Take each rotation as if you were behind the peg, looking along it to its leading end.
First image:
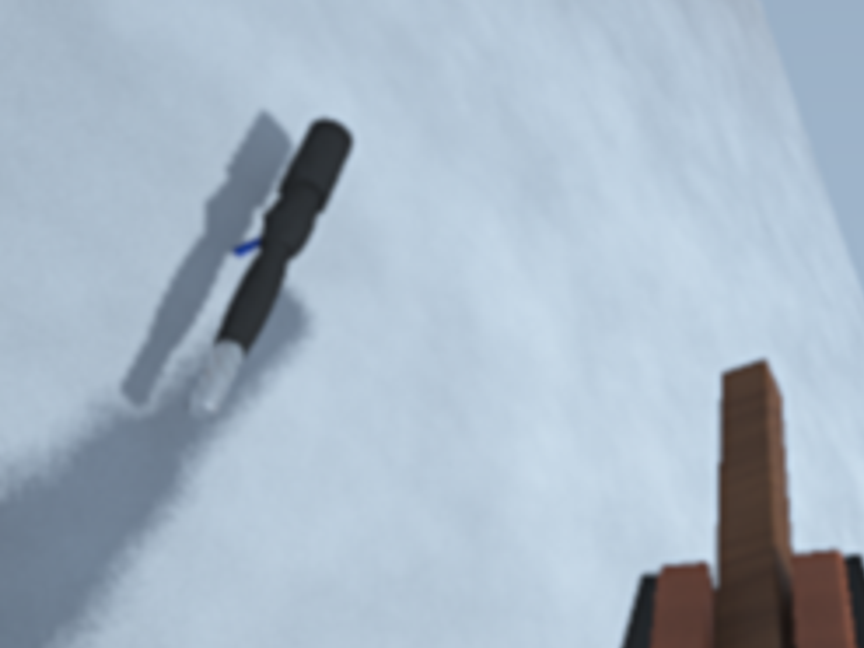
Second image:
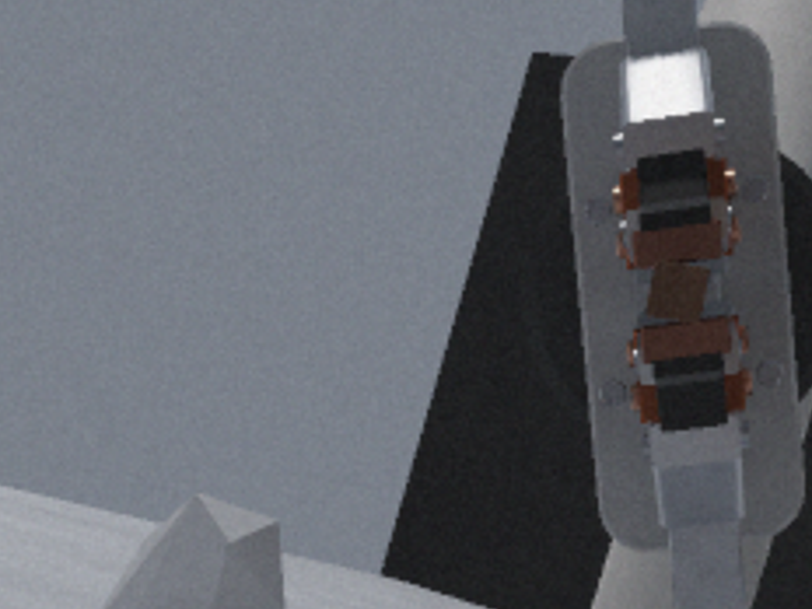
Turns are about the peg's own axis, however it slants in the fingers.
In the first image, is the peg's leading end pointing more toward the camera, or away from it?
Away

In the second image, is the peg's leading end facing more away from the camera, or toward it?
Toward

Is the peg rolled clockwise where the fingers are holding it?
No
